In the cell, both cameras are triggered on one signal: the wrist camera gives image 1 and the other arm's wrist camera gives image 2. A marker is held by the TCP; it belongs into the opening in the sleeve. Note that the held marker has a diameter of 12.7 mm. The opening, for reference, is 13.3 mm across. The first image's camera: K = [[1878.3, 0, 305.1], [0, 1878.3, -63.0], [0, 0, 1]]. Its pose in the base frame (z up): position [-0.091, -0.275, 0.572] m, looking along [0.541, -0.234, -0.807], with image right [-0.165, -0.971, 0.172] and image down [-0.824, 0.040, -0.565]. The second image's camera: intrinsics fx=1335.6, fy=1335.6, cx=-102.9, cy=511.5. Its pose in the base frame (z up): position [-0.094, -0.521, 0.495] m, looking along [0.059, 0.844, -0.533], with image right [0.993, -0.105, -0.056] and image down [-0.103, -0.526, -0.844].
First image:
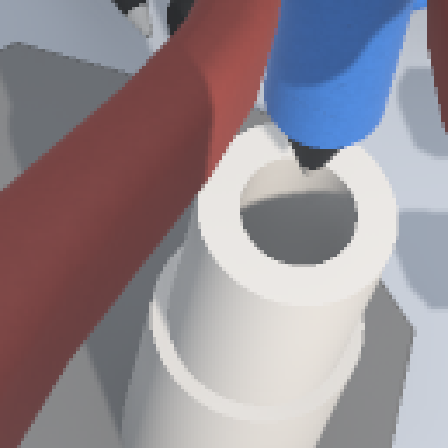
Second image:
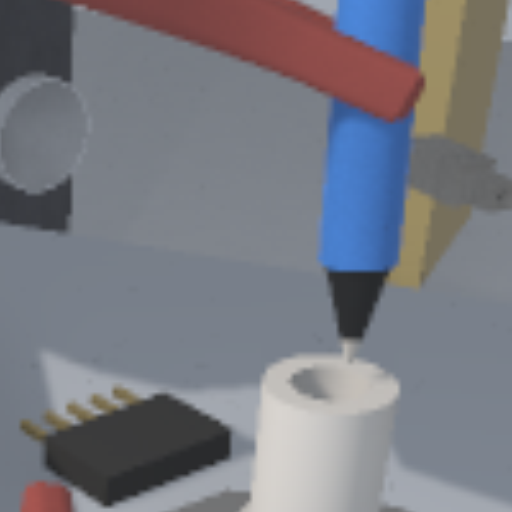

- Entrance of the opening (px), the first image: (298, 210)
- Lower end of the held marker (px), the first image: (308, 172)
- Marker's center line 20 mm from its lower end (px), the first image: (327, 83)
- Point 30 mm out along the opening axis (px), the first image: (350, 74)
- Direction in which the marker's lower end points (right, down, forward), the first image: [-0.09, 0.55, 0.83]
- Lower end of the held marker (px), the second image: (349, 362)
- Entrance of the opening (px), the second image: (330, 383)
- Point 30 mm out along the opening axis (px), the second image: (351, 216)
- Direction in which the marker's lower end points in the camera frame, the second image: [0.07, 0.88, 0.46]
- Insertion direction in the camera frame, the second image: [0.06, 0.84, 0.53]
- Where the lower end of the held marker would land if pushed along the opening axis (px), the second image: (346, 384)
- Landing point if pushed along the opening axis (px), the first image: (302, 189)

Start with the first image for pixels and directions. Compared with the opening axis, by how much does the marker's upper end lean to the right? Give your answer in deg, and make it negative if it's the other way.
-4

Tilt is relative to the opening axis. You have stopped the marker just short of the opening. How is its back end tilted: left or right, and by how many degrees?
Left, 4°

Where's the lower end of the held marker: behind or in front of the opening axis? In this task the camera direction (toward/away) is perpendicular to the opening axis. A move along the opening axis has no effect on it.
Behind

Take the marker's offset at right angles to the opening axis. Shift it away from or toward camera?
Toward

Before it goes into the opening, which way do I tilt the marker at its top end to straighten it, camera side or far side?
Far side
